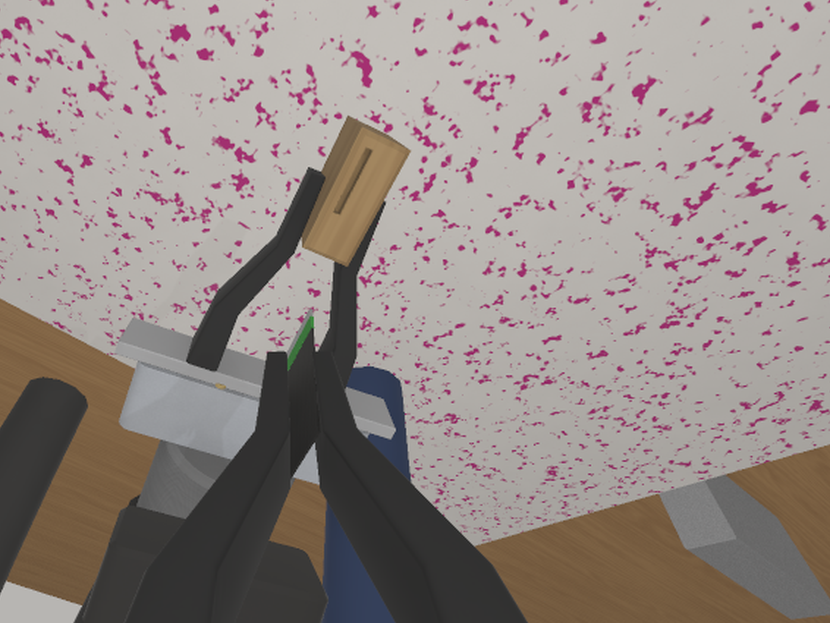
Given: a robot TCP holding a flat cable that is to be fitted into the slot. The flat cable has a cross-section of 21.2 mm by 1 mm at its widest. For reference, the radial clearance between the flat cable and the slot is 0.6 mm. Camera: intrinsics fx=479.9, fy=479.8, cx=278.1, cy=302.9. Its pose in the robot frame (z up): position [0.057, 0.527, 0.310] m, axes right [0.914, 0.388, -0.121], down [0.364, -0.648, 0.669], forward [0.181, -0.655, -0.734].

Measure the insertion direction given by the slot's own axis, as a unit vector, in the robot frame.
[0.00, -0.29, -0.96]
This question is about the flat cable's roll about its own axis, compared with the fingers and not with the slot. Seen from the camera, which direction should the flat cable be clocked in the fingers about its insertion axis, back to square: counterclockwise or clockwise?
counterclockwise
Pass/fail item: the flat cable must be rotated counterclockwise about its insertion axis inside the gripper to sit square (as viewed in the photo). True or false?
True
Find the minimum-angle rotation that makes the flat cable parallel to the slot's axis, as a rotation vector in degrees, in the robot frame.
[-4, 0, 0]
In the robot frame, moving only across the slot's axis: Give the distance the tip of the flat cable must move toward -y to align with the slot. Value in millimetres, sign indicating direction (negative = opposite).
-41.3
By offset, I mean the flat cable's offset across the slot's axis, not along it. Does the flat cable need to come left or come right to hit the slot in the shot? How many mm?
Right, 27.4 mm
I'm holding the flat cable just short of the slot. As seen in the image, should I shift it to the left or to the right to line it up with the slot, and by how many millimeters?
To the right, 27.4 mm
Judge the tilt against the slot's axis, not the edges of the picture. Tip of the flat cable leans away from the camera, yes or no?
No
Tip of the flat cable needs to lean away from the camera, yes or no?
Yes
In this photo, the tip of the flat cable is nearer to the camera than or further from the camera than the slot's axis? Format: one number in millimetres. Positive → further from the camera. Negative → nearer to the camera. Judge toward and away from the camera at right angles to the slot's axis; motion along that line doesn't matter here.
33.4
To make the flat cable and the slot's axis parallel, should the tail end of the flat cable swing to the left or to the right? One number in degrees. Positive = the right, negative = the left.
2
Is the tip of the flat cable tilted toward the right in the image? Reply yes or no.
yes
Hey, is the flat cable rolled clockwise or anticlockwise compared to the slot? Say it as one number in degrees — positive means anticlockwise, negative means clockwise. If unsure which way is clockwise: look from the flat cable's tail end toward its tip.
2
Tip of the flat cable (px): [296, 336]
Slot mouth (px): [352, 182]
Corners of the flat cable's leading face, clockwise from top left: [309, 308], [312, 309], [284, 362], [282, 361]
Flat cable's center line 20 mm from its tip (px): [297, 379]
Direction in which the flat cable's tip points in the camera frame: [0.02, -0.51, 0.86]
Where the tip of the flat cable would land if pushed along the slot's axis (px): [294, 292]
